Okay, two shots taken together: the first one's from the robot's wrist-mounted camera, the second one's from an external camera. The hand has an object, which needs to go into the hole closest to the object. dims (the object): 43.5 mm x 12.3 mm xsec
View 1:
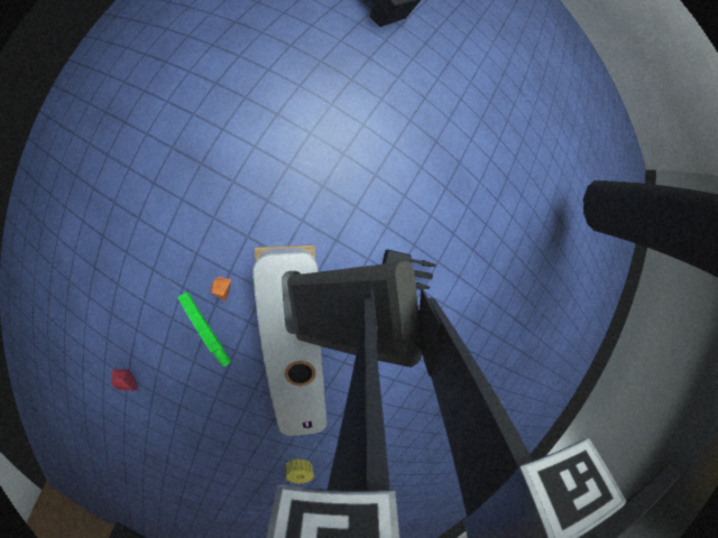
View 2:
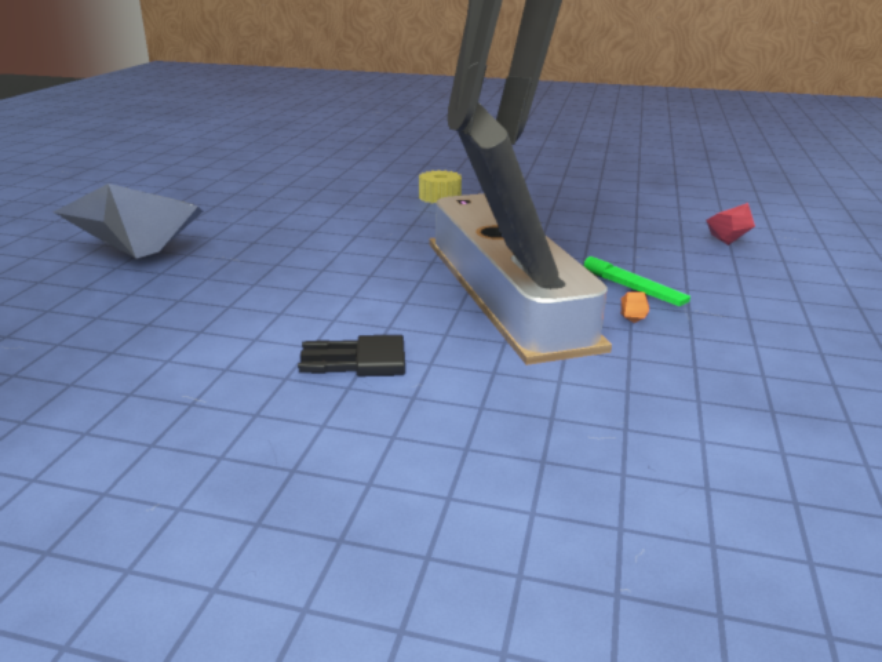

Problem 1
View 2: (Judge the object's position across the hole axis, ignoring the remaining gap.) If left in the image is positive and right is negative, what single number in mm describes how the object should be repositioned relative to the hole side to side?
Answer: -3.4 mm
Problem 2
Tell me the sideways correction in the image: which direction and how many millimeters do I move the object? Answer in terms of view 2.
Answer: Right, 3.4 mm
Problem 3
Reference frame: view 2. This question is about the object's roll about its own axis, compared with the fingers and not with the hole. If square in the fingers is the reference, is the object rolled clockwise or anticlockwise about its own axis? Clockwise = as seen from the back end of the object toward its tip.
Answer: anticlockwise
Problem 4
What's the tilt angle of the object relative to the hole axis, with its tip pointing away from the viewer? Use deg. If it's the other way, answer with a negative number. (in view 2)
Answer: 25.6
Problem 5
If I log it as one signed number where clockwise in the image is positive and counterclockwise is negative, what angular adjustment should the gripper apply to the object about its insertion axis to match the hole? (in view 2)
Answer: 1.6°
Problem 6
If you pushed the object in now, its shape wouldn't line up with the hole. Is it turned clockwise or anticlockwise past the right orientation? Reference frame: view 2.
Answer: It's turned anticlockwise past it.
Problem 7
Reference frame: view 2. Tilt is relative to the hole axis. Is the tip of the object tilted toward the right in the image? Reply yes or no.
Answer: yes
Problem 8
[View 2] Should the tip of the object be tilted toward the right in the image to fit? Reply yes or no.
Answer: no
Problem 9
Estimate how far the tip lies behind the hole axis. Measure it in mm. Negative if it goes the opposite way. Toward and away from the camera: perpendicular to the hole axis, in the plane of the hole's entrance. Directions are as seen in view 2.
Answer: -0.7
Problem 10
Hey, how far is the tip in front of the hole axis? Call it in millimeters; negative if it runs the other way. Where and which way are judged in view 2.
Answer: 0.7
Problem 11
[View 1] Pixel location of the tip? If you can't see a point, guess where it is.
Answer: x=299, y=308
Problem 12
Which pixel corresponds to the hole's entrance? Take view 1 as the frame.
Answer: x=293, y=303
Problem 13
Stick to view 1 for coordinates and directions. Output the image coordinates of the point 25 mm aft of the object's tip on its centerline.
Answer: x=321, y=310
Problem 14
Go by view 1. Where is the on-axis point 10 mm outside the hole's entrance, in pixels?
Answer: x=294, y=309
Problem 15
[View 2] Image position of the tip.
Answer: x=531, y=258
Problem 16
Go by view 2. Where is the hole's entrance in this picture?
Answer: x=537, y=270
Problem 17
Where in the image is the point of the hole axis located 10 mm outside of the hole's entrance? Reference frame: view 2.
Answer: x=538, y=252
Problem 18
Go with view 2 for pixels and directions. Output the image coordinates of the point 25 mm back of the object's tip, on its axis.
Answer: x=517, y=223
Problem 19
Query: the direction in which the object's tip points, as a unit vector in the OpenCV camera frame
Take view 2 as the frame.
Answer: [0.37, 0.59, 0.72]
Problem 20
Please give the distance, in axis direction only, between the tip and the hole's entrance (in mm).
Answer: 6.8 mm
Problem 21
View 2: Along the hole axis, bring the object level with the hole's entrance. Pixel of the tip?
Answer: x=530, y=270
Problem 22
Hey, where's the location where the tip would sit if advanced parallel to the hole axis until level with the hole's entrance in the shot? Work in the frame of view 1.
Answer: x=298, y=304
